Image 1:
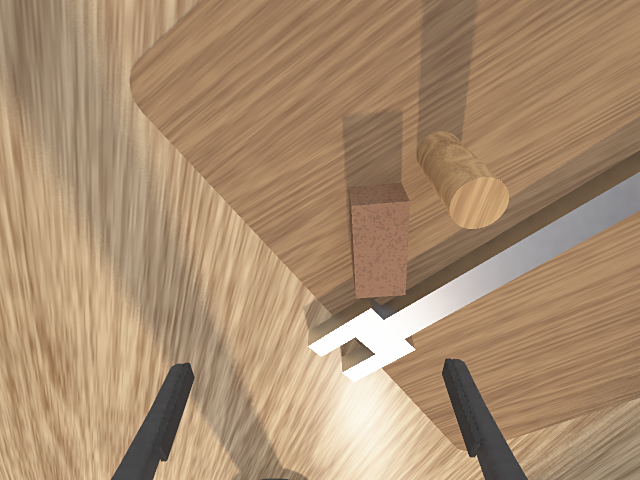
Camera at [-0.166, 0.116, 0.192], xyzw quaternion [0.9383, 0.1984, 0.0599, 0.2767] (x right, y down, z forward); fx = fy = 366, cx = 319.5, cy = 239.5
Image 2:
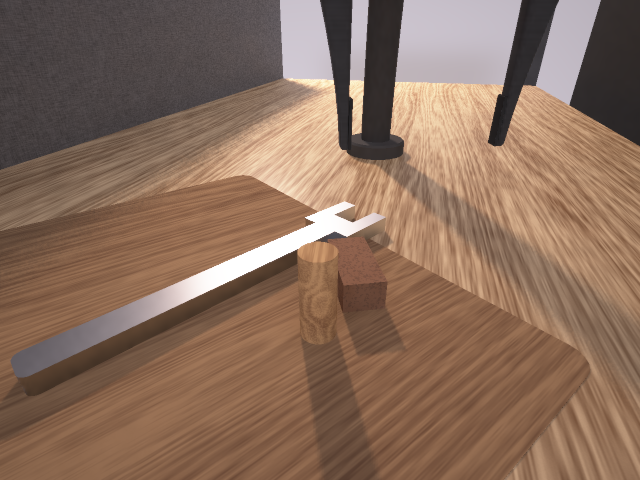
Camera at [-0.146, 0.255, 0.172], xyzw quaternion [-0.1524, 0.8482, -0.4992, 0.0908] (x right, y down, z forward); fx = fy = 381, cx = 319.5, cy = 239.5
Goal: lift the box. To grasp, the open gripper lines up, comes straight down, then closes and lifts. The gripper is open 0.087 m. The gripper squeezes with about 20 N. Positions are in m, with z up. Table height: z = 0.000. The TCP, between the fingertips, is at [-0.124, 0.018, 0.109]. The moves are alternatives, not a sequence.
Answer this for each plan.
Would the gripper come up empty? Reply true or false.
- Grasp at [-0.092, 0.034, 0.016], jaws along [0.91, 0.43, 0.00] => false
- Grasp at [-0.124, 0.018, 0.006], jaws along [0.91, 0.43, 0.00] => true
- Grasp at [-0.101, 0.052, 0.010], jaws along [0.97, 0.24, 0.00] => true
